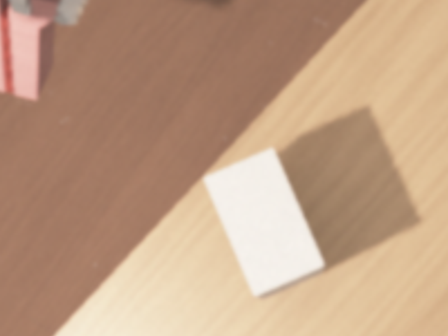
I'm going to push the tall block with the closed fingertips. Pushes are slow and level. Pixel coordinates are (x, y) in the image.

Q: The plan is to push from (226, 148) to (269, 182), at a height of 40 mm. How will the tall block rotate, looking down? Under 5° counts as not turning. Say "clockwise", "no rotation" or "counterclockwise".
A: clockwise

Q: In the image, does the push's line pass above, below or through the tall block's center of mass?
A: Above it

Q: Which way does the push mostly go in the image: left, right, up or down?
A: right
